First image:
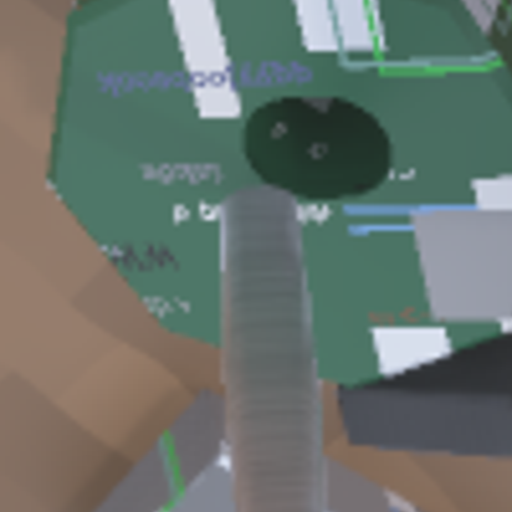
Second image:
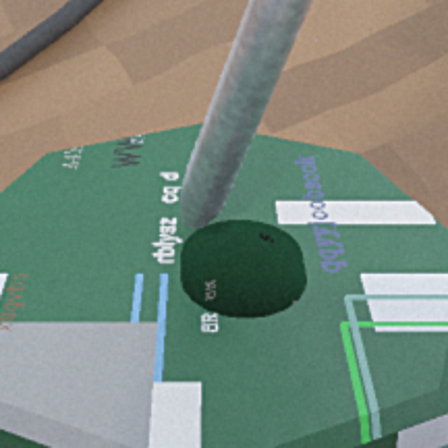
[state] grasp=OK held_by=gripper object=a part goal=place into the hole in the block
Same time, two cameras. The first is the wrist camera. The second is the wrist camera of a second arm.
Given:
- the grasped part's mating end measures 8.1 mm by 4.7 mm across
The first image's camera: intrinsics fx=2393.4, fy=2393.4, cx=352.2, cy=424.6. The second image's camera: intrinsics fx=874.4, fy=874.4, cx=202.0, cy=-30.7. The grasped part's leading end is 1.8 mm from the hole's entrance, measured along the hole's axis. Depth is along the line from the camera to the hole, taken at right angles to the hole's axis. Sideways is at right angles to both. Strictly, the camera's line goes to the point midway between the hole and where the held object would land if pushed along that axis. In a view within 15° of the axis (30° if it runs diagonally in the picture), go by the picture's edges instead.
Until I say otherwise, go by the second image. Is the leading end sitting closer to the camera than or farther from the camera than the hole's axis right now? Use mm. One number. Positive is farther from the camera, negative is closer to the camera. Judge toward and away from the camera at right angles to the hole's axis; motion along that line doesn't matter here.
6.9
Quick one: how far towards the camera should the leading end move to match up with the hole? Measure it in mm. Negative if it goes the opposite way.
6.9
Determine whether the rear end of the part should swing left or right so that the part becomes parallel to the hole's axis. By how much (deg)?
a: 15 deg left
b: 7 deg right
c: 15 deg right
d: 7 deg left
a
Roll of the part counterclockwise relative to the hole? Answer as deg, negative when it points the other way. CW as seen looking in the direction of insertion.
-7
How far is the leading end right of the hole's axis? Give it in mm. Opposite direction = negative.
-5.0
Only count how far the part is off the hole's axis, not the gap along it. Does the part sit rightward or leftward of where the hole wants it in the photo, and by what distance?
Leftward, 5.0 mm
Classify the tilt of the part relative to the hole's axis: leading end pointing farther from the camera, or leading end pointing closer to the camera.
Farther
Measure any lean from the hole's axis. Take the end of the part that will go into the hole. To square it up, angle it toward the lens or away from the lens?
Toward the lens
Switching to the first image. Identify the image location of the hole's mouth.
[316, 148]
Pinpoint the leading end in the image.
[258, 198]
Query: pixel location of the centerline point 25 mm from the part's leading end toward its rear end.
[264, 282]
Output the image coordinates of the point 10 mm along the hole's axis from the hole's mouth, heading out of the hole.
[292, 205]
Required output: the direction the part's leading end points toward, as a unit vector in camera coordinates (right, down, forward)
[-0.06, -0.40, 0.91]
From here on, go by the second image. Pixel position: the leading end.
[195, 210]
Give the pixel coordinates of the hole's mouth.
[242, 264]
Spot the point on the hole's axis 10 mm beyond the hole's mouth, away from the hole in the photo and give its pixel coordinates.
[243, 177]
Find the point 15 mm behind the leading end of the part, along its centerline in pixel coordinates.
[232, 117]
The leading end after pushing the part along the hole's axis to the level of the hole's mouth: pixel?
[195, 224]
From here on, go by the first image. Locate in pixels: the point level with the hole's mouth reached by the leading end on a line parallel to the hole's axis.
[263, 188]
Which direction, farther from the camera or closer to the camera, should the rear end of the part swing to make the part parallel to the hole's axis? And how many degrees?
23 deg farther
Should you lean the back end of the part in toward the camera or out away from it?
away
